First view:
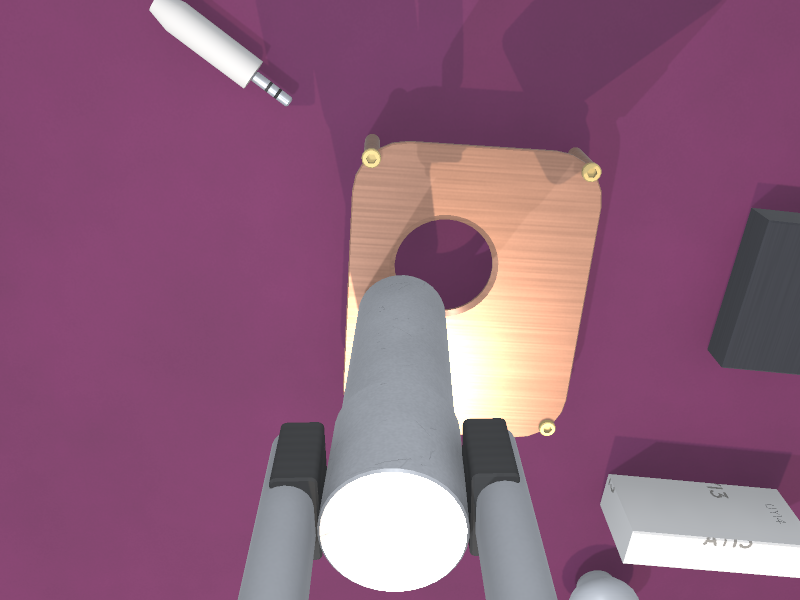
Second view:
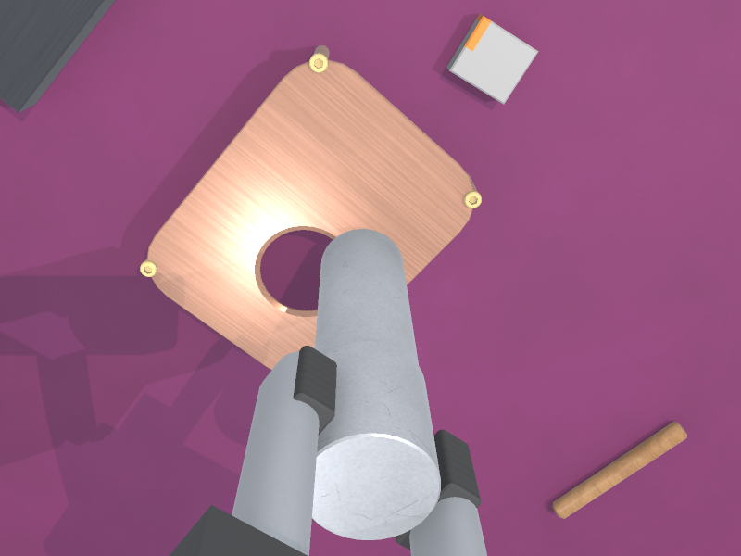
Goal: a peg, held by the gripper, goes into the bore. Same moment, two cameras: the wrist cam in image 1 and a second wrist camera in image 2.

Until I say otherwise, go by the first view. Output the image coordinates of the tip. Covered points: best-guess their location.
[401, 313]
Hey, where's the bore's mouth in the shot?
[443, 267]
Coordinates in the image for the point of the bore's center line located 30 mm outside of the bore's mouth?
[450, 305]
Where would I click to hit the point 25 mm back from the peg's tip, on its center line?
[400, 346]
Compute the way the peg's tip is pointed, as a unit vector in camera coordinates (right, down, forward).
[0.02, -0.39, 0.92]
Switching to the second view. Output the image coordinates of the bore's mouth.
[304, 272]
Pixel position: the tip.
[362, 264]
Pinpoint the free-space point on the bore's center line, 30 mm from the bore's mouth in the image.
[298, 311]
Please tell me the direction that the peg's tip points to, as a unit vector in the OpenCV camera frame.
[-0.03, -0.46, 0.89]
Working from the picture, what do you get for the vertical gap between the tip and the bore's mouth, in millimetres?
2
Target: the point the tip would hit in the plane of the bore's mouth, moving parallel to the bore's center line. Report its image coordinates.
[362, 262]
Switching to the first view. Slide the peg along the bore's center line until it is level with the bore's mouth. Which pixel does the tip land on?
[401, 311]
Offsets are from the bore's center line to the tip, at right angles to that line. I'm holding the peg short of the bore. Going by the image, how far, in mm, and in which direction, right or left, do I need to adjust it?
15 mm, right
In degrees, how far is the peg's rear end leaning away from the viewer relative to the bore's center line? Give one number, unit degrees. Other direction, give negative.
-2
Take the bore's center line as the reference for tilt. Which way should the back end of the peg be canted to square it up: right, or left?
It should be canted right.
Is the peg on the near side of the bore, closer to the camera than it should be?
No
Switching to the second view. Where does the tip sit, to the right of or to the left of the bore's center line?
right
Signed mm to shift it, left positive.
20 mm
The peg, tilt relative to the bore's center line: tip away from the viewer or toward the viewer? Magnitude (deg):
2° toward
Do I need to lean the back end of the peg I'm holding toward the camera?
Yes.
